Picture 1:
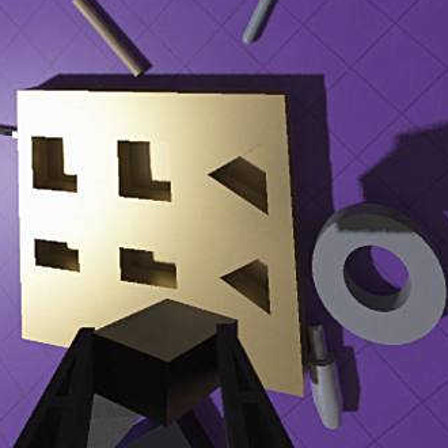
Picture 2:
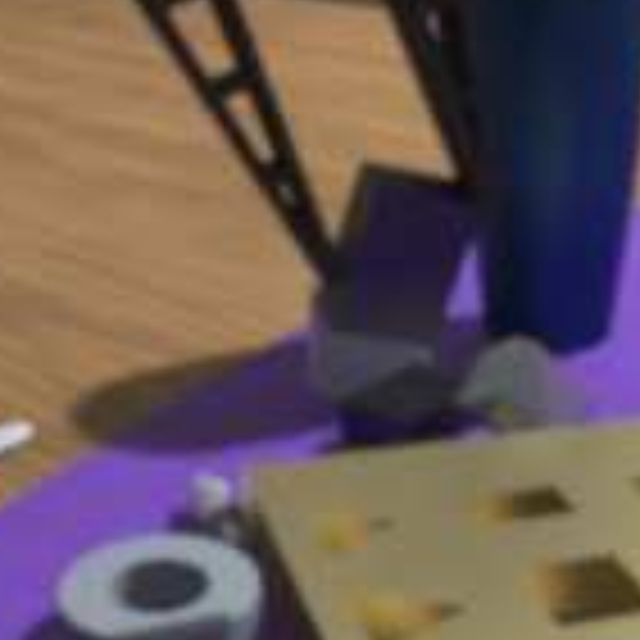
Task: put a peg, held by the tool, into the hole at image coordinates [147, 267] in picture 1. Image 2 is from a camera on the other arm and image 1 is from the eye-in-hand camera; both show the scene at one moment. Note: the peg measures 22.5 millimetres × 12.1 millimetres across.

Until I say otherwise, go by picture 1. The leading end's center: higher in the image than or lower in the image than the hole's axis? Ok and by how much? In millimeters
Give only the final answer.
higher, 9.9 mm
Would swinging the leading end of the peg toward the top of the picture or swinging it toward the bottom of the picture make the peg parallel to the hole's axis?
up
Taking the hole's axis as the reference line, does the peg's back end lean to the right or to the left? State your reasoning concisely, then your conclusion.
Leading end at [200, 333]
30 mm back along its center line: [131, 373]
If it were straight, that would be at [161, 410]
The difference has a component of 34.5 px to the left
At about 4.32 px/mm, that's 34.5 / 4.32 = 8.0 mm
Its back end leans asin(8.0 / 30) = 15° that way, so its leading end points to the right
Final answer: left
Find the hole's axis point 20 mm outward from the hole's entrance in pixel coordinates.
[125, 294]
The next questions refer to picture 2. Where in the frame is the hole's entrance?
[517, 505]
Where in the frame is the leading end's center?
[373, 324]
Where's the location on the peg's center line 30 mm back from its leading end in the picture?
[420, 190]
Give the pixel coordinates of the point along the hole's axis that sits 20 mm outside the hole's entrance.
[519, 420]
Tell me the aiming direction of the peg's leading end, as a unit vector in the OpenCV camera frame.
[-0.28, 0.91, 0.31]
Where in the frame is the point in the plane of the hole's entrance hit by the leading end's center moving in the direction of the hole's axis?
[373, 545]
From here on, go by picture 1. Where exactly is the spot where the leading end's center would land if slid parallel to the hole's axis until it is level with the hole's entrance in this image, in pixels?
[239, 256]
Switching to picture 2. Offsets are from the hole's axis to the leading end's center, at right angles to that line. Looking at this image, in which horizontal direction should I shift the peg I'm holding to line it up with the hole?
To the right.
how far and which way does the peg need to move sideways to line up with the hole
30.3 mm right
